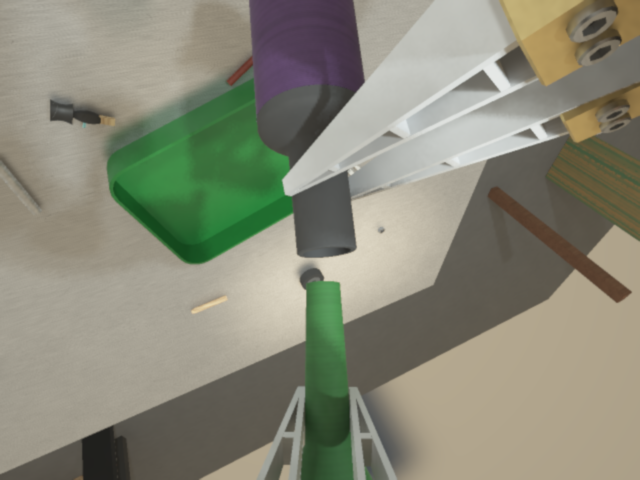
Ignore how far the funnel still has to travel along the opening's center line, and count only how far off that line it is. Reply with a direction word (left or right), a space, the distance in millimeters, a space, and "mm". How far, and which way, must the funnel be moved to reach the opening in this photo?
right 2.3 mm

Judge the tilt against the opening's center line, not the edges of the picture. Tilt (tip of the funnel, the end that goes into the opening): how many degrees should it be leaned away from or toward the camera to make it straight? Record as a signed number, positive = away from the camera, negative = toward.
-3.6°

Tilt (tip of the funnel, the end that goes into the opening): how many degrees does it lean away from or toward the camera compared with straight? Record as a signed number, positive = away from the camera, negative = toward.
3.6°

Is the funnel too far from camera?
Yes

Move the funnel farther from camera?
No

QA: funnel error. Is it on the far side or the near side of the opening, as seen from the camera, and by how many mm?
Far side, 8.3 mm

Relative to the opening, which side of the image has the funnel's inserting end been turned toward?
Right

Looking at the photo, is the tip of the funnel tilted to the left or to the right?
To the right.

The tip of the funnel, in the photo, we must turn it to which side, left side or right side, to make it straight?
left
